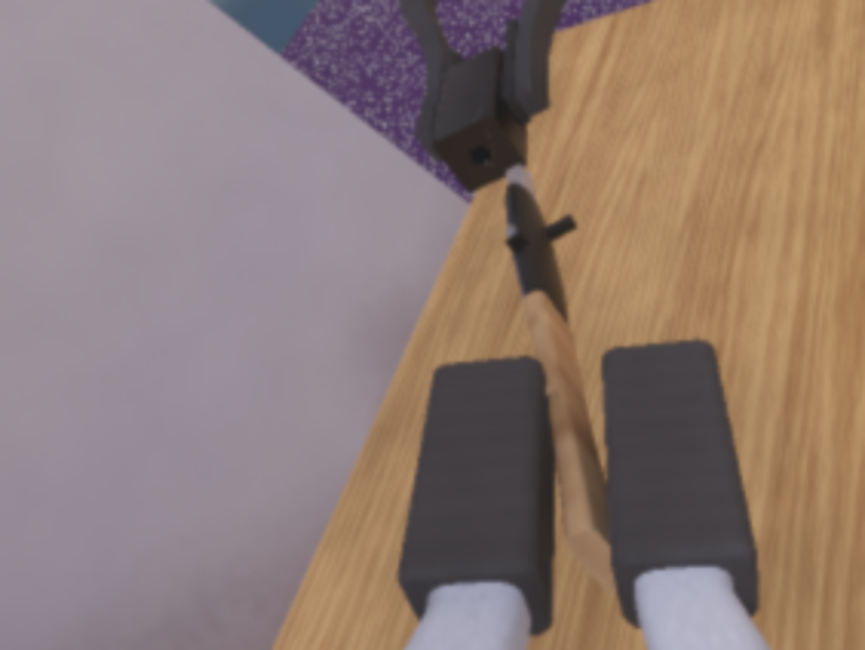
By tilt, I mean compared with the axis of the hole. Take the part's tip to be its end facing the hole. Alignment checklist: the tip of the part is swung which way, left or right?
left
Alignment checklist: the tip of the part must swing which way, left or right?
right
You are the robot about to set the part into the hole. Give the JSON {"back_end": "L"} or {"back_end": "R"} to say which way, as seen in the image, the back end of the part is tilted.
{"back_end": "R"}
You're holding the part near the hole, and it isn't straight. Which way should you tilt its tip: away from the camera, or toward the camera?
toward
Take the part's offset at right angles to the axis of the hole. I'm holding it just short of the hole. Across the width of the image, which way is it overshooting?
To the right.
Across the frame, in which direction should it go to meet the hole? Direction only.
left
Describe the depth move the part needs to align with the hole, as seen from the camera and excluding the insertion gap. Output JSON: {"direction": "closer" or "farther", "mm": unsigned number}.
{"direction": "farther", "mm": 7.6}
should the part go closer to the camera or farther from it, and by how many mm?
farther from the camera, 7.6 mm
